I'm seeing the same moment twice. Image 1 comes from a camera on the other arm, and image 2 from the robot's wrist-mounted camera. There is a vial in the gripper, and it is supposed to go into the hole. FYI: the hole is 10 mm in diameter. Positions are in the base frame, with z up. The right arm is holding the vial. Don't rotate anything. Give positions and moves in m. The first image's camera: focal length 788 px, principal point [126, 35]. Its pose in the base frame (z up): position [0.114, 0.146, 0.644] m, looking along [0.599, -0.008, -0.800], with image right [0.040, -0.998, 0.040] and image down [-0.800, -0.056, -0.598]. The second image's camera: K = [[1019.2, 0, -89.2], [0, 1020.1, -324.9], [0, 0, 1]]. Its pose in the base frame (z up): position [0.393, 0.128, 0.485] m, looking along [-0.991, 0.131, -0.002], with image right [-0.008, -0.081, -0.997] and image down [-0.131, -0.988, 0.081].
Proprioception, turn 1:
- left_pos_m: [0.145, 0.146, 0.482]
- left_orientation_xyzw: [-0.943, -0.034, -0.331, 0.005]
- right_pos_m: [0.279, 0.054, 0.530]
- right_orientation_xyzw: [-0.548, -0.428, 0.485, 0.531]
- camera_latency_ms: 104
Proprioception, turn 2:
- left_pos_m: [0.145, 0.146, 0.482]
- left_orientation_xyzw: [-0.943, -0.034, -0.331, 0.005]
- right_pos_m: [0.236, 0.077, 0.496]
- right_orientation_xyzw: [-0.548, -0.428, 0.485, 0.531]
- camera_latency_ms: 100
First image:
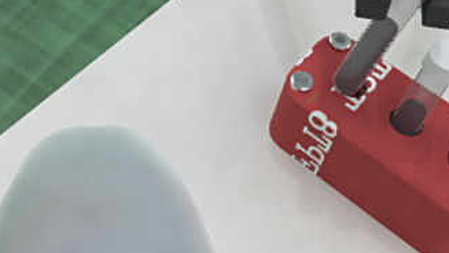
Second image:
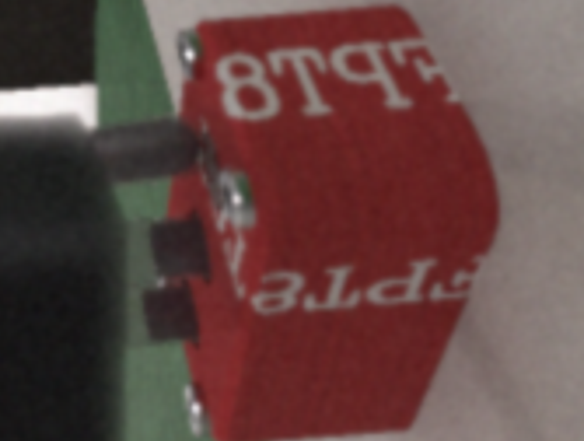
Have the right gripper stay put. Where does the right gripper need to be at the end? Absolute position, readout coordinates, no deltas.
[0.236, 0.077, 0.496]
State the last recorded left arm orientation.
[-0.943, -0.034, -0.331, 0.005]
